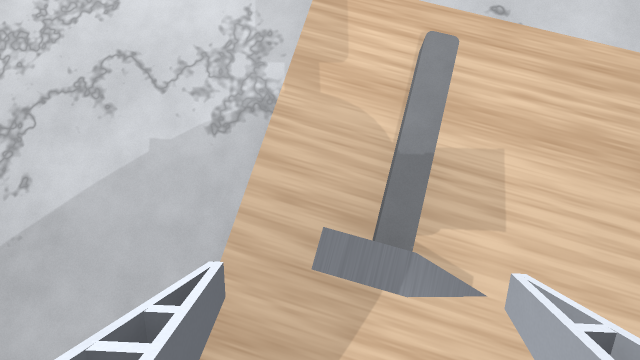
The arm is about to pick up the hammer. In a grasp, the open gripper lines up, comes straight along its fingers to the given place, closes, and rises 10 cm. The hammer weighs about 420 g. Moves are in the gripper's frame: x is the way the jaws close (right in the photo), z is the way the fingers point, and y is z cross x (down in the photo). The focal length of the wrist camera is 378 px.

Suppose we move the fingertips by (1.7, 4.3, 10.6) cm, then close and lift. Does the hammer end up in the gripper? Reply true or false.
false

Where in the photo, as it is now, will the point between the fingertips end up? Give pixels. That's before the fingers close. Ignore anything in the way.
(376, 251)

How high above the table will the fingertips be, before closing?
2.0 cm
